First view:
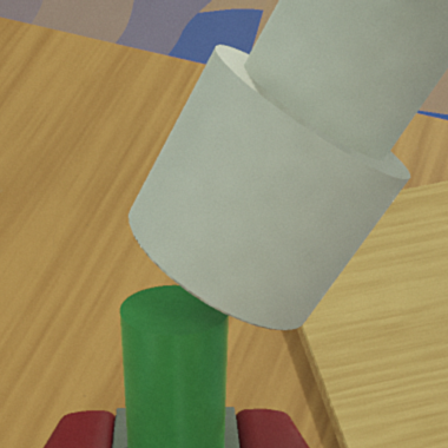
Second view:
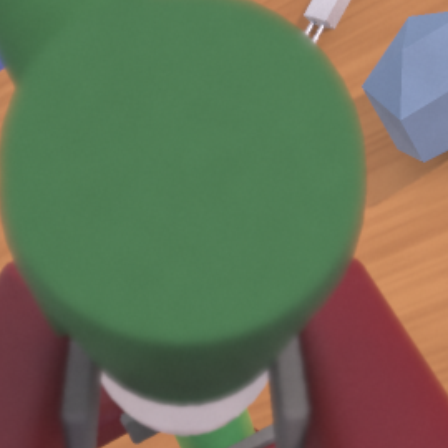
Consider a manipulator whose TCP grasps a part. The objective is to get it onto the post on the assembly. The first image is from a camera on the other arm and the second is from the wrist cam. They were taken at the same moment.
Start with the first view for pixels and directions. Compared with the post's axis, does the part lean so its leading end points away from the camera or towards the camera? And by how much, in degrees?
0°
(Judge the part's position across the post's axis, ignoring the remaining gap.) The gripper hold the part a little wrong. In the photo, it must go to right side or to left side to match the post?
Left side
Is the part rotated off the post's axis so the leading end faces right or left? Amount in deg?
29° left
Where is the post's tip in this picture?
(174, 308)
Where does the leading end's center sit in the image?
(219, 265)
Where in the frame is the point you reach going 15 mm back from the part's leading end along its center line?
(315, 111)
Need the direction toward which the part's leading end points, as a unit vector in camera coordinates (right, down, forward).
[-0.49, 0.70, 0.51]
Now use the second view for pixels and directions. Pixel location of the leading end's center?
(184, 352)
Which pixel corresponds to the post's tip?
(180, 346)
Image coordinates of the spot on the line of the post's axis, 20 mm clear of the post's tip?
(138, 242)
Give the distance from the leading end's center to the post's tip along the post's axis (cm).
0.44
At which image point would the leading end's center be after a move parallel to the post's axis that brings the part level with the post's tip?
(192, 372)
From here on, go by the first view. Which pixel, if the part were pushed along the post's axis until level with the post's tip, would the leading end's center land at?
(218, 309)
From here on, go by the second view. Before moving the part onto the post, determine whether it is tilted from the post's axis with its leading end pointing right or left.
Left
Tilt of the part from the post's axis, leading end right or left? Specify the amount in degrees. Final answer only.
2° left
